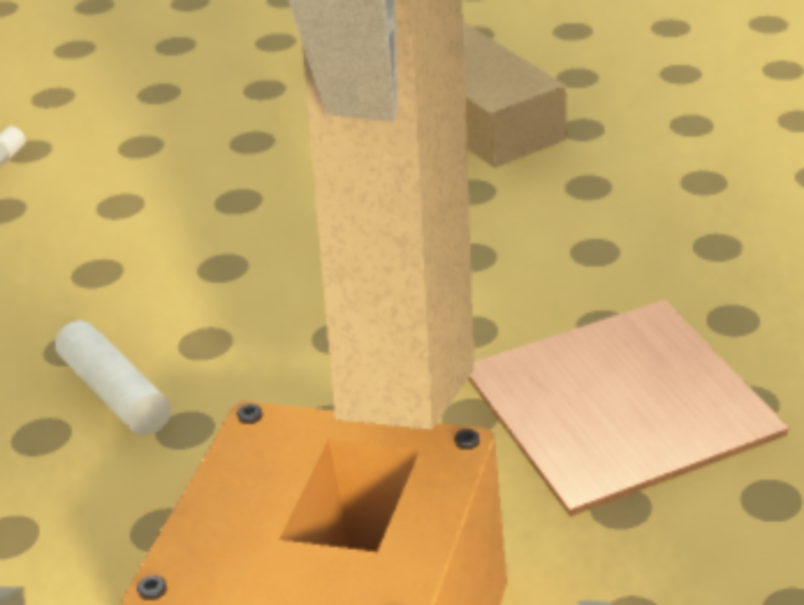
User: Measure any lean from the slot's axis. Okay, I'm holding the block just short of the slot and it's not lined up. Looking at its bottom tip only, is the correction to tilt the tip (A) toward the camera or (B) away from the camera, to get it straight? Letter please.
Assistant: B

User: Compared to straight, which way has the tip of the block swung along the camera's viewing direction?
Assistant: Toward the camera

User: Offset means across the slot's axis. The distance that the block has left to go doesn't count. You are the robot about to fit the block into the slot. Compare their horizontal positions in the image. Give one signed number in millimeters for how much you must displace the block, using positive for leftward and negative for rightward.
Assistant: +14.9 mm

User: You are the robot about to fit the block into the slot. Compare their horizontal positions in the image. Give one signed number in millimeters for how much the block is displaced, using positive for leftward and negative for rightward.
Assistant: -14.9 mm

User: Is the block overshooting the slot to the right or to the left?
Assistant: right

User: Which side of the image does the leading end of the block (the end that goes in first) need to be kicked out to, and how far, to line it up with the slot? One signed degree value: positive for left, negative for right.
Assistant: -5°

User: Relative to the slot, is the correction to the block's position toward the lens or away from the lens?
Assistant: Toward the lens

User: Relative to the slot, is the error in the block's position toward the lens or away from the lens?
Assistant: Away from the lens
